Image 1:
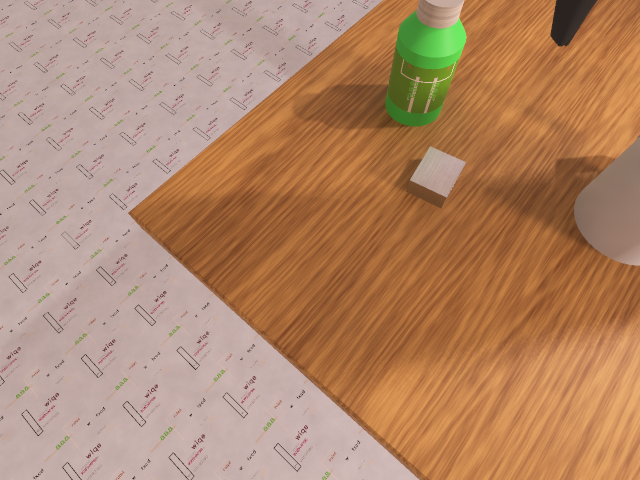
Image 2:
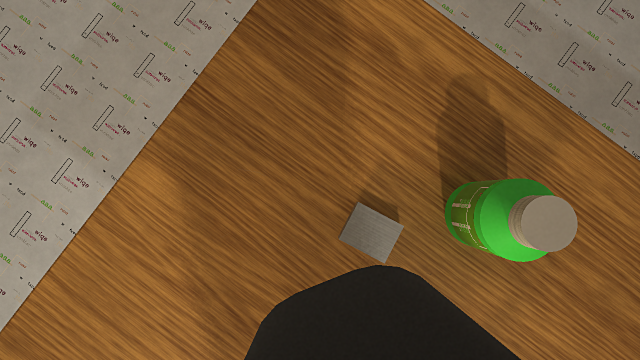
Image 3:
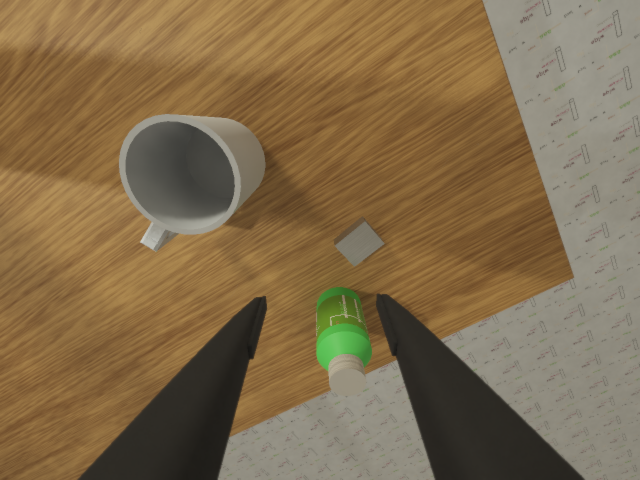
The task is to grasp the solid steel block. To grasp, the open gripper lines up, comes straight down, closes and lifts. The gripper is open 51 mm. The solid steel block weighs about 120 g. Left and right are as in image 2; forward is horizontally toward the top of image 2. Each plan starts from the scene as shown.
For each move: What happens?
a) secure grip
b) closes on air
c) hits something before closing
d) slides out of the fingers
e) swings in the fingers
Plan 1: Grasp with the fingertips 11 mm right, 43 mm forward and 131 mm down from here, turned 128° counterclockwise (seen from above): a
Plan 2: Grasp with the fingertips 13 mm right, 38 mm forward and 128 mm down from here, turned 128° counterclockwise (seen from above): a
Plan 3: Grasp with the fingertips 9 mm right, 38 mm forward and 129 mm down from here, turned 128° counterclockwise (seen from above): a
